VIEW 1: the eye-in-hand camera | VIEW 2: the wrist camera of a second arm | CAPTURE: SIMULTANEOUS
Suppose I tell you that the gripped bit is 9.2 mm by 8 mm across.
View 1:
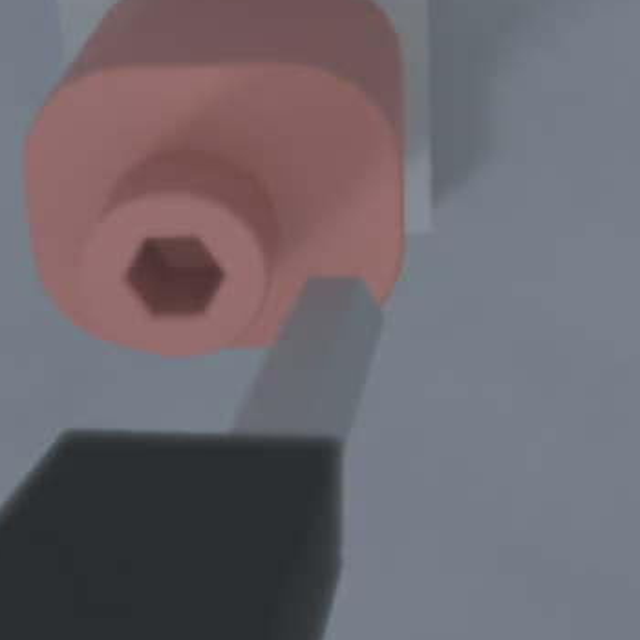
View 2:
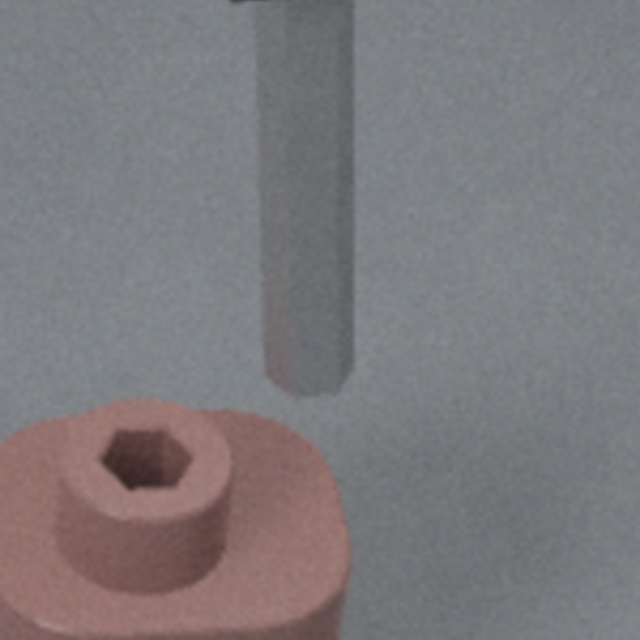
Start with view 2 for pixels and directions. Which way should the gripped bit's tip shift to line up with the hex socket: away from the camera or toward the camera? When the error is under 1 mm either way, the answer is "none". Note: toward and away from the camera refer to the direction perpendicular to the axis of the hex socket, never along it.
toward
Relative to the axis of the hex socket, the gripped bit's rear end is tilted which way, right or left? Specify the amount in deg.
left, 7.0°
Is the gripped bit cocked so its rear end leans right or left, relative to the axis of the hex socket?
left
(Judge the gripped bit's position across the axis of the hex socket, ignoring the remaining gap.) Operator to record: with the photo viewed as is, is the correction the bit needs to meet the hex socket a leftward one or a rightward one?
Leftward
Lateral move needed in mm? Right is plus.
-15.4 mm
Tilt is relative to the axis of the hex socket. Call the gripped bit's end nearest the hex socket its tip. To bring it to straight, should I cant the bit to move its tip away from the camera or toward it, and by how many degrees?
Tip away from the camera, 5.4°
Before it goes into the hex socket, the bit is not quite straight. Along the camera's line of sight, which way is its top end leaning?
Away from the camera
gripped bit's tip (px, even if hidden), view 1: x=335, y=314
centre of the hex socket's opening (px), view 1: x=175, y=278
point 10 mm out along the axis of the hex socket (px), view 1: x=159, y=327
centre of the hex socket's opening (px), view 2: x=147, y=456
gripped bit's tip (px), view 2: x=309, y=375
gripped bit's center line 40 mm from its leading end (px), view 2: x=305, y=25
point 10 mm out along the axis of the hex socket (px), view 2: x=153, y=385
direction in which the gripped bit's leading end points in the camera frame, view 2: [0.02, 0.75, 0.66]
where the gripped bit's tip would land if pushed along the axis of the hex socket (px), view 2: x=299, y=445
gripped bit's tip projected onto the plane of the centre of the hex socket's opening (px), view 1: x=340, y=267
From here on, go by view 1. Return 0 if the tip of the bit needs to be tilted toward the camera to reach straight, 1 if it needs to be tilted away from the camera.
0
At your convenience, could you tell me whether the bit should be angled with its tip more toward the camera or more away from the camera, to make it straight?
Toward
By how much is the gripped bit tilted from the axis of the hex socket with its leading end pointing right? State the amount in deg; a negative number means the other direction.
7.0
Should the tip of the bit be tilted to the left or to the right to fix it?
The tip should be tilted to the left.
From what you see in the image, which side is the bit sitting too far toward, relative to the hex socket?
The right
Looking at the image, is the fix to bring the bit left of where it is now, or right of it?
The fix is to bring it left.
